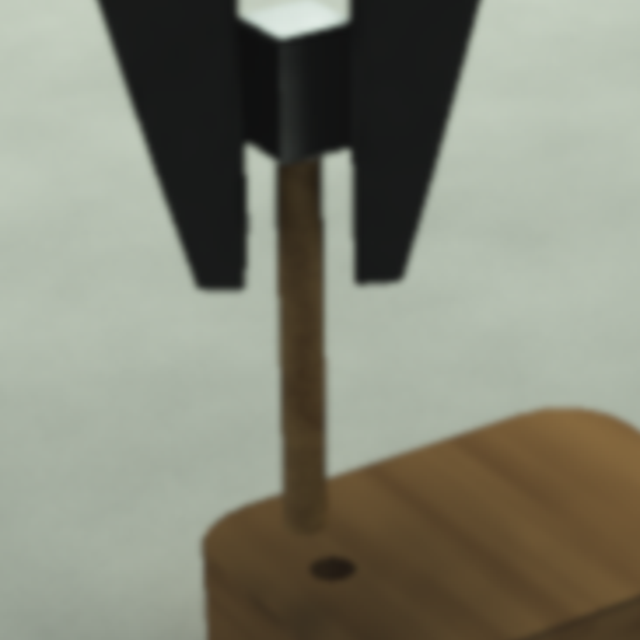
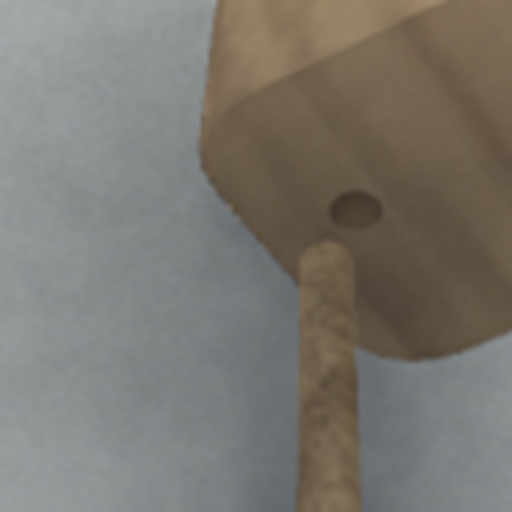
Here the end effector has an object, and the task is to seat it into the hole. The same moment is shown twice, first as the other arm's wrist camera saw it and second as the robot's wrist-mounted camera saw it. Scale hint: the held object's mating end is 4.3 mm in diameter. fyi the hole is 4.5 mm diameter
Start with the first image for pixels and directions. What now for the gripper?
Shift the object 2.5 mm to the right. Then push it straight in.
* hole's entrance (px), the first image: x=332, y=569
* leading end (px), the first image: x=305, y=523
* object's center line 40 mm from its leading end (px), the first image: x=297, y=124
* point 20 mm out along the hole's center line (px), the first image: x=328, y=384
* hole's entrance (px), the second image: x=356, y=211
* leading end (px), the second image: x=326, y=262
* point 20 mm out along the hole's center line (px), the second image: x=363, y=468
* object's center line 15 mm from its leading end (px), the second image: x=328, y=463
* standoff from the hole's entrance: 5.0 mm
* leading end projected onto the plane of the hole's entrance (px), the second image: x=326, y=208
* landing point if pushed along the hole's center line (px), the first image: x=306, y=567
